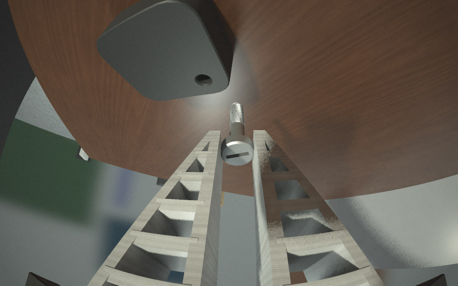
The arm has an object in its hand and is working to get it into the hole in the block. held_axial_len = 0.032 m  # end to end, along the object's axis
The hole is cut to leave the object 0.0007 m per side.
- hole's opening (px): (203, 80)
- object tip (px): (236, 107)
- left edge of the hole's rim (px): (196, 79)
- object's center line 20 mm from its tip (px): (237, 133)
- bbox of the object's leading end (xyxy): [230, 102, 242, 112]
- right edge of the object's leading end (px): (242, 108)
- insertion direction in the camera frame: [0.11, -0.93, 0.36]
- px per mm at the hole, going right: 2.0
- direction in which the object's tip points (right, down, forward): [0.04, -0.66, 0.75]
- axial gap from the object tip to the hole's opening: 13.3 mm
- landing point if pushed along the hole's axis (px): (238, 86)
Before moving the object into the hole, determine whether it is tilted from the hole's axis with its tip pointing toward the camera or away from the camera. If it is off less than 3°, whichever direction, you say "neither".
away
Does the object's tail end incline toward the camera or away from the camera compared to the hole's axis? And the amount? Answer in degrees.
28° toward
